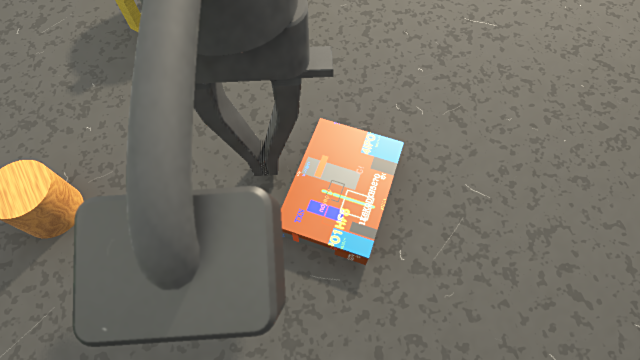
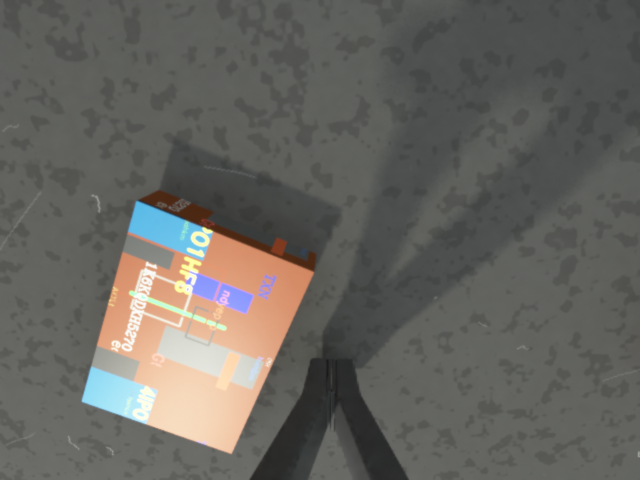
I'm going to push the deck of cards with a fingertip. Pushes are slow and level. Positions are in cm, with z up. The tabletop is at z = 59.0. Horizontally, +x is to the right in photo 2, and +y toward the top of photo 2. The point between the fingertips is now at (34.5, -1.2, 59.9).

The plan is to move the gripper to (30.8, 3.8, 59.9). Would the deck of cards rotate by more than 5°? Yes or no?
Yes

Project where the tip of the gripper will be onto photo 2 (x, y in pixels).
(238, 269)
